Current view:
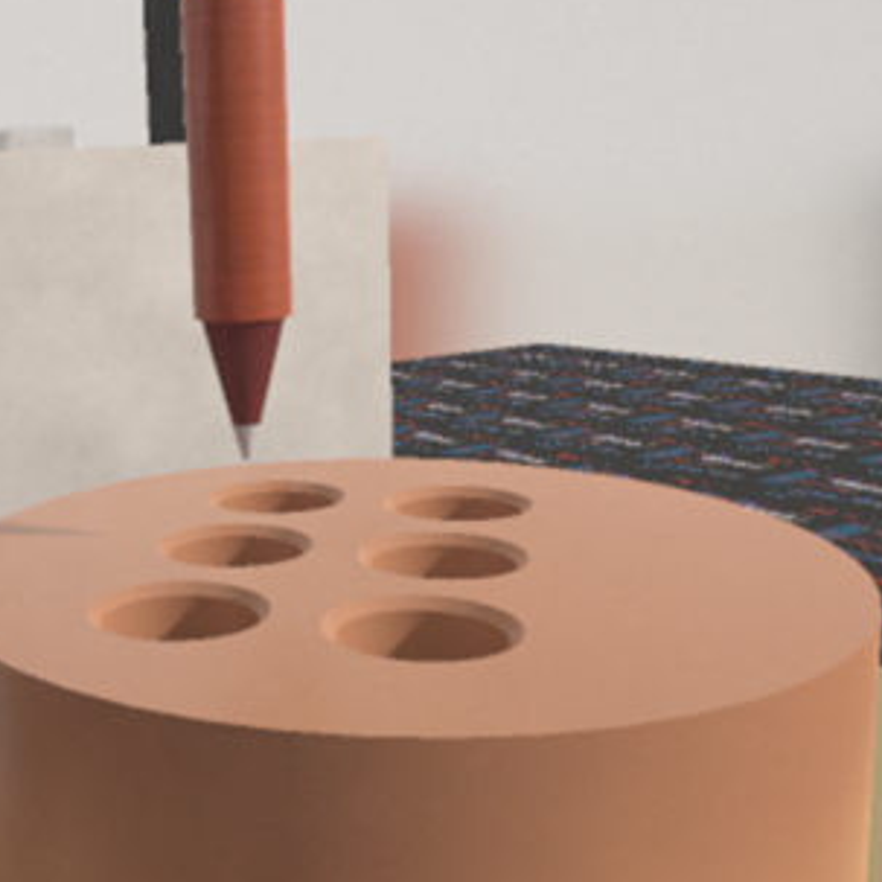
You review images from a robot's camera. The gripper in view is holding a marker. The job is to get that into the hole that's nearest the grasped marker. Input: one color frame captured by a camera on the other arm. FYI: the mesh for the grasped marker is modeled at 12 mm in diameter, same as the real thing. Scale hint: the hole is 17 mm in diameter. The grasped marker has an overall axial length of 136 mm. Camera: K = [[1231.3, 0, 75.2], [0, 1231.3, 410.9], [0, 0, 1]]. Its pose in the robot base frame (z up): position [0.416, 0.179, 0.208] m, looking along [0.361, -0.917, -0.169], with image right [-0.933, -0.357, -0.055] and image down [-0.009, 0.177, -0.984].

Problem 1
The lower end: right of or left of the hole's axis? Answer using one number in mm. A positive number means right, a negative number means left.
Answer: +2

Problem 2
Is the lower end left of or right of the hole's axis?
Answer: Right

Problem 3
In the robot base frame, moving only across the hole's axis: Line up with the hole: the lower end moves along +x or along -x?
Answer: +x

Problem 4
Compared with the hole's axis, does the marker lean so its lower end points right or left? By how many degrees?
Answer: 0°

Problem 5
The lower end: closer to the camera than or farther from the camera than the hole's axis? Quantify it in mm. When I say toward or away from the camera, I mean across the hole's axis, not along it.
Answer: 0 mm

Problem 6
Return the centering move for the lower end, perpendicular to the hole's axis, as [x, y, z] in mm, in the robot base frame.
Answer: [1.9, 0.5, 0.0]

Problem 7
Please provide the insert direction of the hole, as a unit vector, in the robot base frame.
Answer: [0.00, 0.00, -1.00]

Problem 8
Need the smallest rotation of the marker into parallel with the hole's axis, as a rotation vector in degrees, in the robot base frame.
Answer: [0, 0, 0]
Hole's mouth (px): (234, 544)
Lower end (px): (247, 458)
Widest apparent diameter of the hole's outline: 136 px
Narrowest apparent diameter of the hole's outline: 38 px
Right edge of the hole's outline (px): (303, 542)
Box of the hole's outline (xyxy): [167, 526, 303, 564]
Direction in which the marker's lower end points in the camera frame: [0.06, 0.98, 0.17]
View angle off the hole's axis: 74°
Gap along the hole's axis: 11 mm
